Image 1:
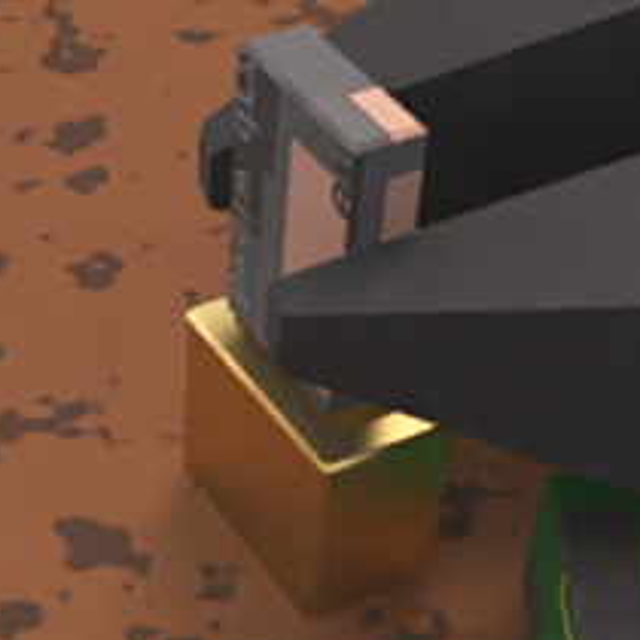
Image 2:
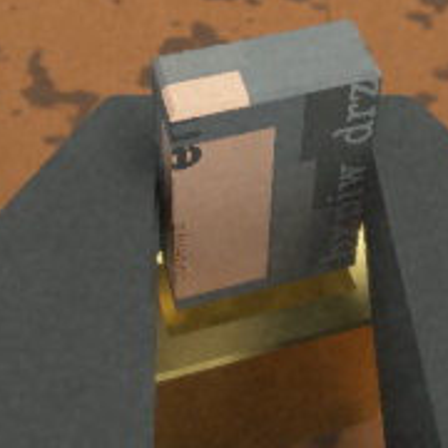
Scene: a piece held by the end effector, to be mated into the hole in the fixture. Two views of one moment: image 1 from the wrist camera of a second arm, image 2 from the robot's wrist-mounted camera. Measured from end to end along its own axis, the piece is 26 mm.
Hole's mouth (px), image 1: (319, 362)
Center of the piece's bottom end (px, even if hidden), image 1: (306, 352)
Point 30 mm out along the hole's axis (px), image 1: (351, 39)
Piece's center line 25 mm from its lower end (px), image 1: (330, 88)
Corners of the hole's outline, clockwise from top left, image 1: (232, 318), (302, 294), (409, 408), (337, 435)
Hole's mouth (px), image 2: (252, 277)
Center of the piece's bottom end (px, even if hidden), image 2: (255, 259)
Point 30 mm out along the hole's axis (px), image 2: (264, 43)
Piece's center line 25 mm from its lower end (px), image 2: (265, 68)
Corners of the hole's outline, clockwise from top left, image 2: (150, 264), (328, 221), (357, 289), (169, 338)
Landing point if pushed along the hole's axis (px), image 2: (255, 266)
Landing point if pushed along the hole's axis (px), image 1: (306, 361)
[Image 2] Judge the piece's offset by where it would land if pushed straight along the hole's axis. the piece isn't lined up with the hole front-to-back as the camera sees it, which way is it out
back, away from the camera
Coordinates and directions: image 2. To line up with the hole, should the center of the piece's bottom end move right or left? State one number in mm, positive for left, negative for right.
0.2
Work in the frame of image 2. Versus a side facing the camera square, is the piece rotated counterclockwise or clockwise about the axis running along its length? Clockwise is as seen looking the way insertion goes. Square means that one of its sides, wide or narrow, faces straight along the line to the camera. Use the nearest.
Counterclockwise
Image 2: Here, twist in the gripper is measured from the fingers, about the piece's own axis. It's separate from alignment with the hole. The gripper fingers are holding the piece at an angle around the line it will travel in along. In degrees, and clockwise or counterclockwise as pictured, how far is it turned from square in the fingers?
15 degrees, counterclockwise
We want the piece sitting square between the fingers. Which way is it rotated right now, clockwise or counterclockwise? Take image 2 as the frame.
Right now it's rotated counterclockwise, by 15°.
